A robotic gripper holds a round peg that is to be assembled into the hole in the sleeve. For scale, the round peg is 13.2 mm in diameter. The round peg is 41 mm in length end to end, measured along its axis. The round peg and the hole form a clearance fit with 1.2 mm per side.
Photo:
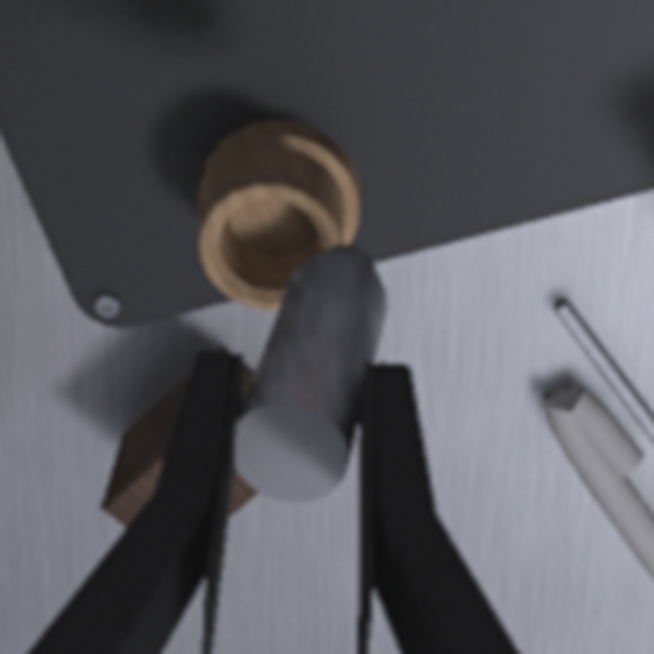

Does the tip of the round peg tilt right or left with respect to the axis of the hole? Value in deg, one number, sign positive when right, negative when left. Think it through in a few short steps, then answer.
Tip at x=346, y=269
30 mm back along its center line: x=307, y=396
If it were straight, that would be at x=333, y=393
The difference has a component of 25.5 px left
At about 8.67 px/mm, that's 25.5 / 8.67 = 2.9 mm
Its back end leans asin(2.9 / 30) = 6° that way, so its tip points right
Answer: 6
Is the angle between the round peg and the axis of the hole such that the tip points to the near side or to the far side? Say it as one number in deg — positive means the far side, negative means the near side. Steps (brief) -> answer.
If it were straight, the round peg would be seen about 29° from end-on
It's seen about 31° from end-on
Its back end leans 31 - 29 = 2° to the far side, so its tip points to the near side
Answer: -2
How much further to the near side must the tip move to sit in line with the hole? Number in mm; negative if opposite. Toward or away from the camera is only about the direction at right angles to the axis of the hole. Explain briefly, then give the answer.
Tip at x=346, y=269, hole at x=269, y=249
Gap along the axis ≈ 25.8 mm
Pushed straight in, it lands at x=355, y=185
Its miss has a component of 76.6 px to the near side
Scale that way ≈ 6.08 px/mm
Offset = 76.6 / 6.08 = 12.6 mm
Answer: -12.6
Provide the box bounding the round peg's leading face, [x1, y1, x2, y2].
[316, 243, 375, 295]
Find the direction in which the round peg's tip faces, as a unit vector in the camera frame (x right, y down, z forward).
[0.18, -0.44, 0.88]
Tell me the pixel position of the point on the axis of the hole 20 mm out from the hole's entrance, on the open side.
x=256, y=317
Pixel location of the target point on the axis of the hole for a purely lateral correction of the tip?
x=252, y=338
